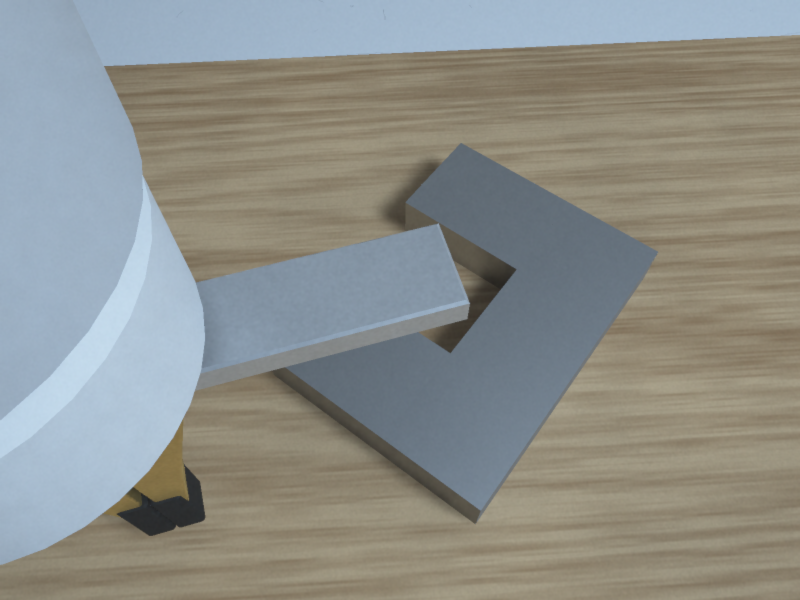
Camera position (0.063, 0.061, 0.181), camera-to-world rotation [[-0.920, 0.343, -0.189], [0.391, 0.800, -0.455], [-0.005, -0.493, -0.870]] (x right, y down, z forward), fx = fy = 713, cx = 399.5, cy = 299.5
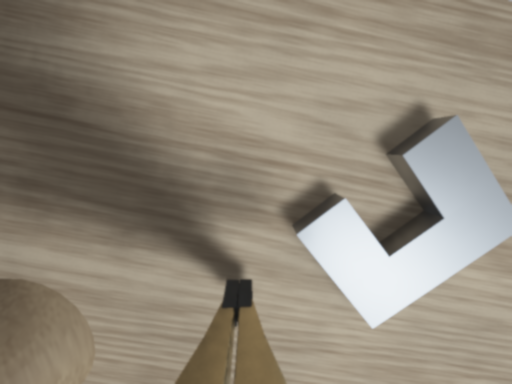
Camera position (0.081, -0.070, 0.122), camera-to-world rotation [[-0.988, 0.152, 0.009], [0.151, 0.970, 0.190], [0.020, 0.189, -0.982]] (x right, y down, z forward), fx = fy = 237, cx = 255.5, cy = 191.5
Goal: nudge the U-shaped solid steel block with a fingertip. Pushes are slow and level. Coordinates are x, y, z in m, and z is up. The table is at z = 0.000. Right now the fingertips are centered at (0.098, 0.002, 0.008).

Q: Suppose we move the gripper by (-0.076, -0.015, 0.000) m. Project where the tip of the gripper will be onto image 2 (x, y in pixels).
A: (379, 239)

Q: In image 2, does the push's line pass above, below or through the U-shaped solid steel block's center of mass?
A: Through it

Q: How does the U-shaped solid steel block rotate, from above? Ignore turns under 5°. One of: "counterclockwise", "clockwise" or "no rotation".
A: no rotation

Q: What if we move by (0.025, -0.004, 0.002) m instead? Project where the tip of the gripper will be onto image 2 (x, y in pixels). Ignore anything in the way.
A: (190, 290)
